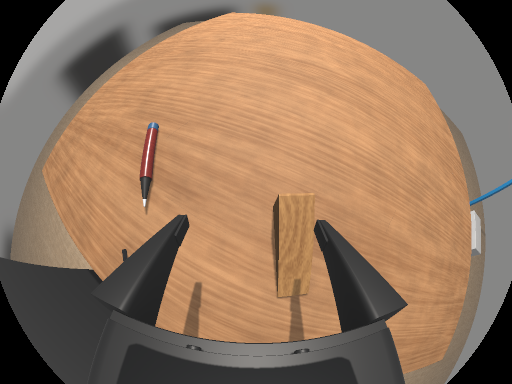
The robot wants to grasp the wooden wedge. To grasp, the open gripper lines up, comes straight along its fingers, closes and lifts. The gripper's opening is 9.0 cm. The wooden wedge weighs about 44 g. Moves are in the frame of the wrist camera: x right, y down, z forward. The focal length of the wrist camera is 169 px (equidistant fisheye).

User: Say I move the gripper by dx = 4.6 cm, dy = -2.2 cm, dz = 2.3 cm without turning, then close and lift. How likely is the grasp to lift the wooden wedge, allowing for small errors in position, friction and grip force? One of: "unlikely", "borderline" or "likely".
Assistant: unlikely

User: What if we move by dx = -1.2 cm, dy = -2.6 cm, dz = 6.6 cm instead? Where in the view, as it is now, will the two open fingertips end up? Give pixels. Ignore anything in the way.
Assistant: (201, 186) and (284, 189)

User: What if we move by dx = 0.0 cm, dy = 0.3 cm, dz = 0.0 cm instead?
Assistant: (188, 224) and (314, 228)

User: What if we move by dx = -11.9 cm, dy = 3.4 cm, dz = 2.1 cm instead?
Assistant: (108, 239) and (172, 254)

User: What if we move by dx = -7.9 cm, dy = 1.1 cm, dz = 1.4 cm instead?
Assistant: (123, 223) and (208, 234)
